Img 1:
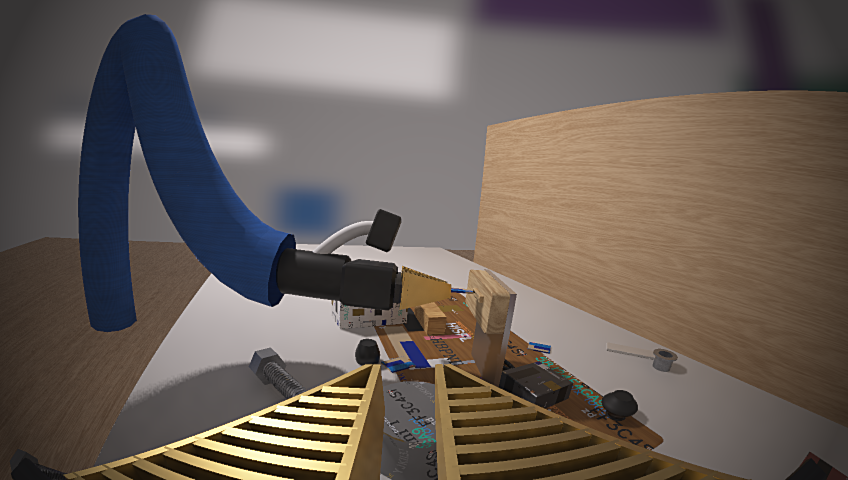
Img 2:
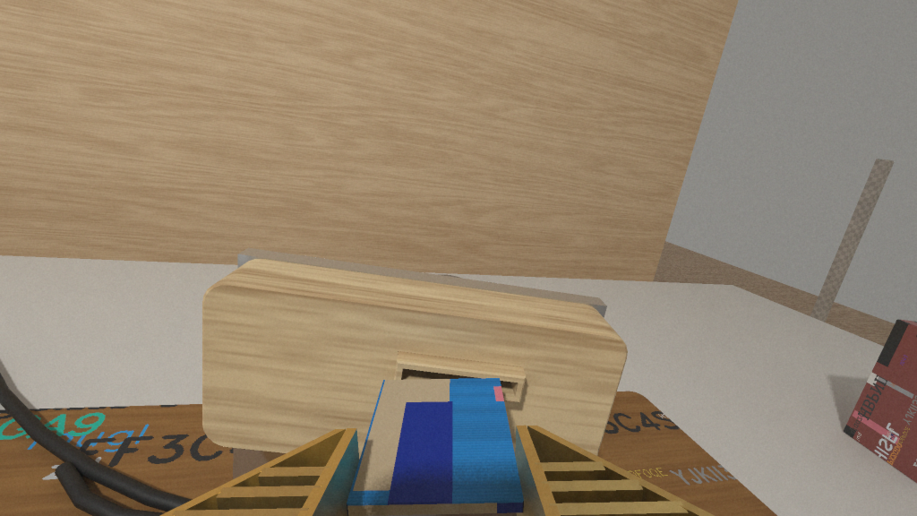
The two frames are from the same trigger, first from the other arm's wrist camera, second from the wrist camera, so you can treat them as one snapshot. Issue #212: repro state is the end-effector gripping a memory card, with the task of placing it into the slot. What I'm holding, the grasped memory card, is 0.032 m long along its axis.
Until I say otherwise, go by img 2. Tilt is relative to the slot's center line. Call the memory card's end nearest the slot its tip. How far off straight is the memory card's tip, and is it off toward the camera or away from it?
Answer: 1.7°, away from the camera
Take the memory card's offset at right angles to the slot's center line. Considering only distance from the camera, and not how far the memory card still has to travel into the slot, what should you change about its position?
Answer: Move it farther from the camera
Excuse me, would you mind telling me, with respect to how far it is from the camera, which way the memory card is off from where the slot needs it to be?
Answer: Too near the camera
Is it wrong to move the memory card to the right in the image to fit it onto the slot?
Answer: No
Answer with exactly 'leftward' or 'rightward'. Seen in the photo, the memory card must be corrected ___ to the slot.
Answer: rightward
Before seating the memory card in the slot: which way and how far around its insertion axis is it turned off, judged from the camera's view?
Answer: counterclockwise 9.9°
